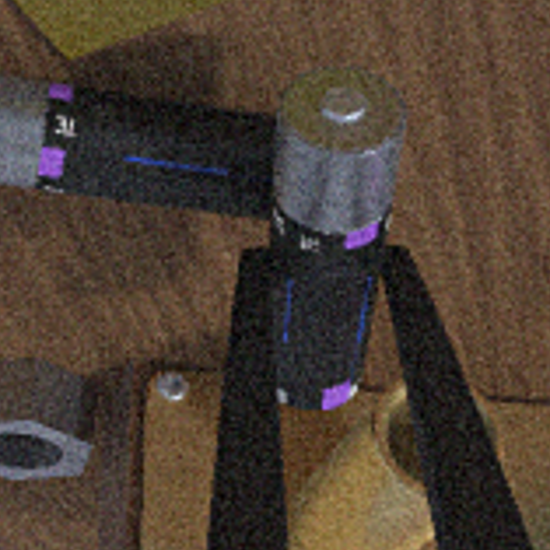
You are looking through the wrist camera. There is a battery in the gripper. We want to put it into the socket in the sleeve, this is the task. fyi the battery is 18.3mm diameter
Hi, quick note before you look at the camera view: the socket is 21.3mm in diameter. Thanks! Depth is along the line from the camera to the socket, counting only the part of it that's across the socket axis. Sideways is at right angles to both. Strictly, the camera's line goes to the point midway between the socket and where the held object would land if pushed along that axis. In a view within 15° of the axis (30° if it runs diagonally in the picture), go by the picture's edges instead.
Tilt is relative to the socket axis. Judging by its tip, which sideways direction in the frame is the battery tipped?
Right
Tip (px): x=311, y=368
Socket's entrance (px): x=440, y=434
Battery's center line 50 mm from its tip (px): x=334, y=180
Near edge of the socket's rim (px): x=412, y=470
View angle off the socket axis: 35 degrees
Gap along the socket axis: 16.8 mm
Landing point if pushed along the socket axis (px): x=282, y=409
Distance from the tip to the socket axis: 32.1 mm
